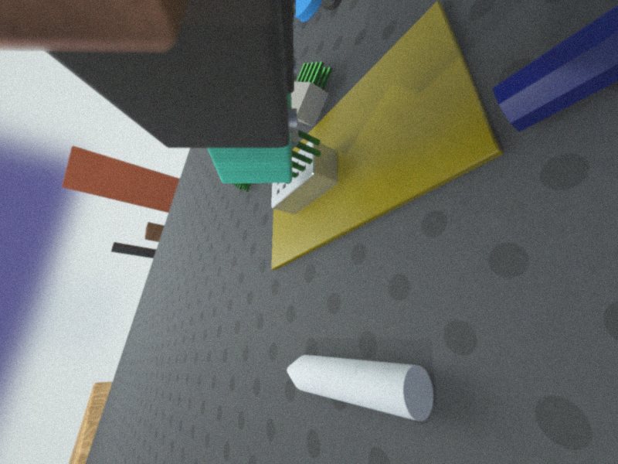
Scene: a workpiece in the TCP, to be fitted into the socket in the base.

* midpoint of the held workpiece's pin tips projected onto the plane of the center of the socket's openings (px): (309, 165)
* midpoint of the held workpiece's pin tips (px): (303, 163)

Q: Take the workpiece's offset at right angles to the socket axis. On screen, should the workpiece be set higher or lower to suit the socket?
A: lower

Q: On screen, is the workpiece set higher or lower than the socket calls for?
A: higher

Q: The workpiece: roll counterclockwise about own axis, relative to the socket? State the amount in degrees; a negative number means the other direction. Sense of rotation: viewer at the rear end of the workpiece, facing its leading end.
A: 0.0
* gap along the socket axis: 2.8 mm

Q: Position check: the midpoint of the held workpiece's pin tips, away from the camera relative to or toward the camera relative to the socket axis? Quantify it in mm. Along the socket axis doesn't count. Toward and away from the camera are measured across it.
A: 12.5 mm toward
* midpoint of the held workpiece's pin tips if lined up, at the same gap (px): (284, 173)
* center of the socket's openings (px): (290, 175)
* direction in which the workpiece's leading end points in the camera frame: [0.81, 0.24, 0.54]
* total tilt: 0.0°
